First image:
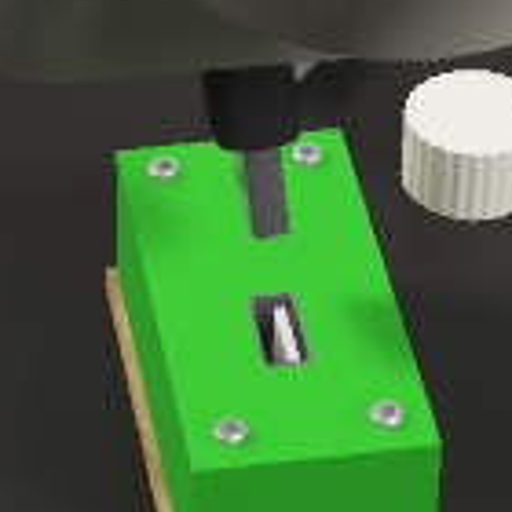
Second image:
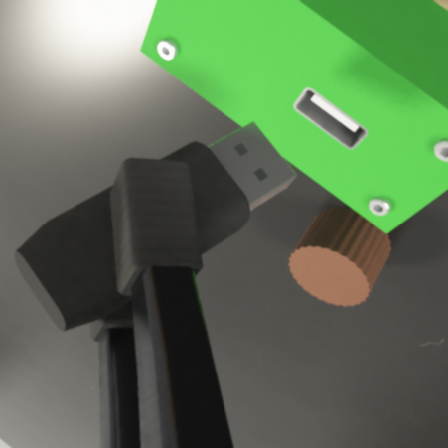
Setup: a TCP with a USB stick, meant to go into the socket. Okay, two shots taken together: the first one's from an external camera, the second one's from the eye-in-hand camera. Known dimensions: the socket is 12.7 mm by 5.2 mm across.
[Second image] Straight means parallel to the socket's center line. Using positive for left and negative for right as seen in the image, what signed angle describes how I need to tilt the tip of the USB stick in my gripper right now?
19°
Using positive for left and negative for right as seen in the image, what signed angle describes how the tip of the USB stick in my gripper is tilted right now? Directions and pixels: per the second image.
-19°
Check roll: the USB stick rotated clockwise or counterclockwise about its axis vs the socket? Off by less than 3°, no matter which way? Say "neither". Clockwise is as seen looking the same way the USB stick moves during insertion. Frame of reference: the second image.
neither
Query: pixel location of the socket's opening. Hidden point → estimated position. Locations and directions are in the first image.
(279,329)
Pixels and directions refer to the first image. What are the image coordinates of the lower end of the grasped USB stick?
(264,220)
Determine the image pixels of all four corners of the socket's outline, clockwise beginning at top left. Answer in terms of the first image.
(249,298), (290,293), (310,361), (267,365)
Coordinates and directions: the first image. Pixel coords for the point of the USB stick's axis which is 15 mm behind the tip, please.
(250,106)
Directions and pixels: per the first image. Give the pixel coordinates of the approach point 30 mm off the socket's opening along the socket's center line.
(284,138)
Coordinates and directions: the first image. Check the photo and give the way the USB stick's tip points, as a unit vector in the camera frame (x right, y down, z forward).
[0.13, 0.92, 0.37]
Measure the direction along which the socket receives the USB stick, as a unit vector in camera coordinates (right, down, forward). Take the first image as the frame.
[0.02, 0.77, 0.64]
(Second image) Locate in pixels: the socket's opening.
(329,119)
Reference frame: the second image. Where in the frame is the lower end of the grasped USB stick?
(270,154)
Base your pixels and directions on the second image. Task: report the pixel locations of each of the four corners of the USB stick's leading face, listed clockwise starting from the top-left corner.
(254,119), (298,174), (287,187), (244,134)
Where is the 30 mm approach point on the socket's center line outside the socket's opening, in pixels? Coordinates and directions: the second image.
(250,231)
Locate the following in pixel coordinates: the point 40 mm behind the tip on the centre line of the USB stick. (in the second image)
(73,271)
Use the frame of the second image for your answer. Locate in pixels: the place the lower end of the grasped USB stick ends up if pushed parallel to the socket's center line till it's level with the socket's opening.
(305,107)
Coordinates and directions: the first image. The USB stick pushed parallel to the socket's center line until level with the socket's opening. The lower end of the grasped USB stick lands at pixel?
(262,305)
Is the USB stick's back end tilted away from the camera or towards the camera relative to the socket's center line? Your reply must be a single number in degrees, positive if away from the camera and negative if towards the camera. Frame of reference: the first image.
18
